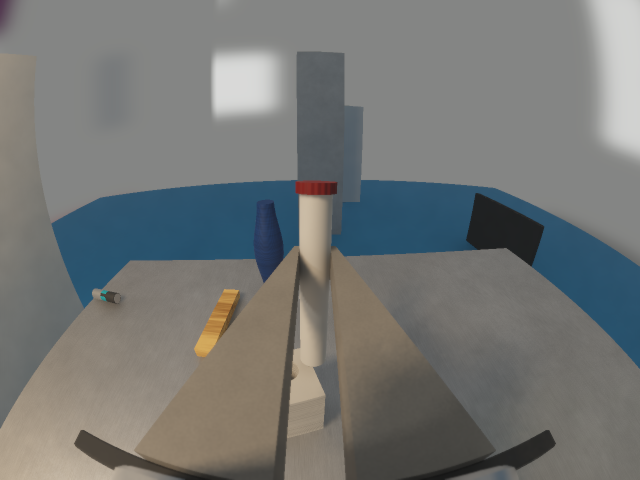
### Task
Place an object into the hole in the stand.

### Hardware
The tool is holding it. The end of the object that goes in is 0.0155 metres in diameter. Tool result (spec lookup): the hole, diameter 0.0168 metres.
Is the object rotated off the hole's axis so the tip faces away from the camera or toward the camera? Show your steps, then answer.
Tip at (313, 359)
50 mm back along its center line: (314, 288)
If it were straight, that would be at (312, 295)
The difference has a component of 7.8 px away from the camera
At about 1.15 px/mm, that's 7.8 / 1.15 = 6.8 mm
Its upper end leans asin(6.8 / 50) = 8° that way, so its tip points toward the camera
Answer: toward
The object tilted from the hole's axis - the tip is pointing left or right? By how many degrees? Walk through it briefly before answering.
Tip at (313, 359)
50 mm back along its center line: (314, 288)
If it were straight, that would be at (312, 295)
The difference has a component of 3.0 px right
At about 1.96 px/mm, that's 3.0 / 1.96 = 1.5 mm
Its upper end leans asin(1.5 / 50) = 2° that way, so its tip points left
Answer: left, 2 deg
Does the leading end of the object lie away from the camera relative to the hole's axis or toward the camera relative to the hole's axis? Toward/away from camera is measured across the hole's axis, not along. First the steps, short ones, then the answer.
Tip at (313, 359), hole at (285, 370)
Gap along the axis ≈ 2.7 mm
Pushed straight in, it lands at (313, 361)
Its miss has a component of 7.1 px away from the camera
Scale that way ≈ 1.24 px/mm
Offset = 7.1 / 1.24 = 5.7 mm
Answer: away
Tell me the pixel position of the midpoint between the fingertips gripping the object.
(314, 258)
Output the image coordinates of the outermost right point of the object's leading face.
(324, 358)
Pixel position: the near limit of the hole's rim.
(285, 381)
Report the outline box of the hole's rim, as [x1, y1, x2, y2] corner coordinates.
[271, 360, 298, 381]
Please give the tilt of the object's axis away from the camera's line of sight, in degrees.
47 deg
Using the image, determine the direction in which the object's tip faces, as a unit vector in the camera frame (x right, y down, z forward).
[-0.02, 0.96, 0.29]
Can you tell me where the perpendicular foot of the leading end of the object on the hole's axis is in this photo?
(284, 367)
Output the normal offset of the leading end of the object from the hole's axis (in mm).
18.4 mm
